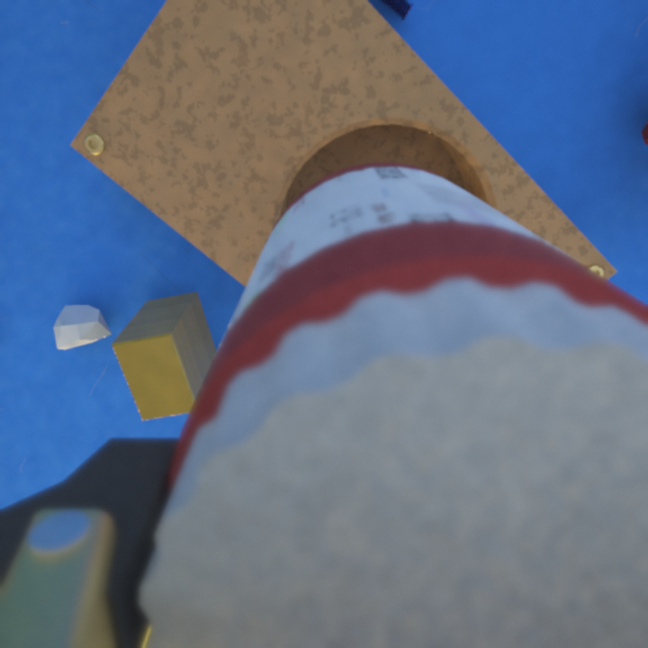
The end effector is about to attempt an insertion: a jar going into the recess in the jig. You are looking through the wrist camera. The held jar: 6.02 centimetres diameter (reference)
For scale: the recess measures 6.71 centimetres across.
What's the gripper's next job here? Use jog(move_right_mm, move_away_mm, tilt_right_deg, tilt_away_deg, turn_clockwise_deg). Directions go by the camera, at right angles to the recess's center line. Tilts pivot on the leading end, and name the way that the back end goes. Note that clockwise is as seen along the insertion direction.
jog(5.3, -0.5, -1, 2, 0)

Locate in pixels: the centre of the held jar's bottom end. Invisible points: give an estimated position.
(378, 283)

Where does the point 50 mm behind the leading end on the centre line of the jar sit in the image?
(403, 374)

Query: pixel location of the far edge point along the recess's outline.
(410, 329)

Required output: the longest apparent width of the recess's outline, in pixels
216 px

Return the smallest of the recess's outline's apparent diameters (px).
204 px

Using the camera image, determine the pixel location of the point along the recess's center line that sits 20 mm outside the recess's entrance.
(391, 256)

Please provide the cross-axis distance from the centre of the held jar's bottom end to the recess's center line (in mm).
5.3 mm
